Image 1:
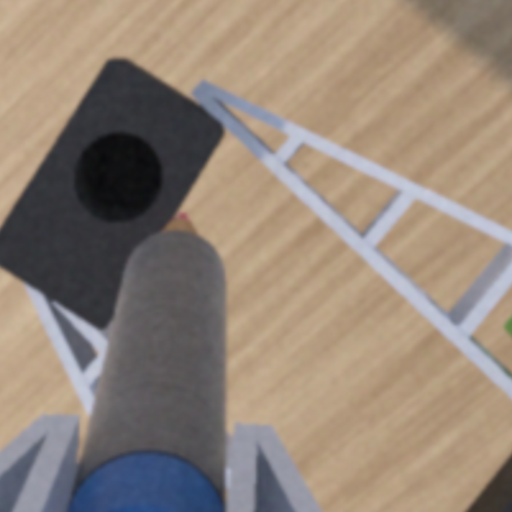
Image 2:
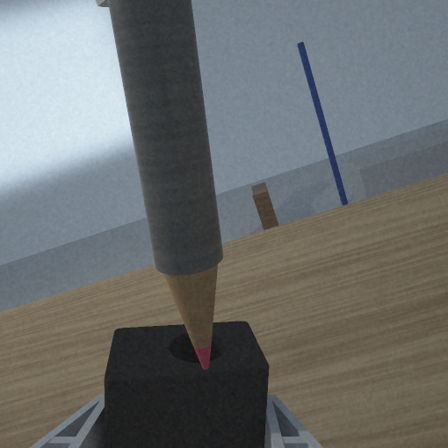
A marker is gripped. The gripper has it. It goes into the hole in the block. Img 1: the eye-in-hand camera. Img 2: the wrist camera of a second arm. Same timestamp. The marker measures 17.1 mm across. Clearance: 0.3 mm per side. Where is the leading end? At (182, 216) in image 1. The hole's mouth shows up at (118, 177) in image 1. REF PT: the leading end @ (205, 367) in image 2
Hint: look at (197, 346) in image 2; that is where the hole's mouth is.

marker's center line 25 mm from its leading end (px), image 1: (177, 263)
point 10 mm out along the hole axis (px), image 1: (114, 183)
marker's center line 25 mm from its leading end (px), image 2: (193, 285)
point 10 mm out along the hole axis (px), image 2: (198, 316)
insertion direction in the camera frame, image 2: [-0.03, 0.99, 0.16]
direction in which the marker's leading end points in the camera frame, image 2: [0.11, 0.96, 0.26]
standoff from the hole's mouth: 0.0024 m
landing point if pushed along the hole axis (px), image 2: (205, 375)
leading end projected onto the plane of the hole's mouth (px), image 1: (182, 214)
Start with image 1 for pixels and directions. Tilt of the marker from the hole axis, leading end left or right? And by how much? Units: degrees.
1° right
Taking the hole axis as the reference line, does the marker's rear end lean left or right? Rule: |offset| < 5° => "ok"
ok
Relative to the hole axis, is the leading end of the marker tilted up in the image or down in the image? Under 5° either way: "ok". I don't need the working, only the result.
up
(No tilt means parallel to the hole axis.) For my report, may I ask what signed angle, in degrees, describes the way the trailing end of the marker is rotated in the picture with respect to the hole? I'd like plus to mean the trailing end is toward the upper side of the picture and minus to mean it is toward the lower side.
-10°
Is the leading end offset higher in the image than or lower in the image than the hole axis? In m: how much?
0.0074 m lower
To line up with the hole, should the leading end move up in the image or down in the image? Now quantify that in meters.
0.0074 m up
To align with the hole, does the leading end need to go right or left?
left
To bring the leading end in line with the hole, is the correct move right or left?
left
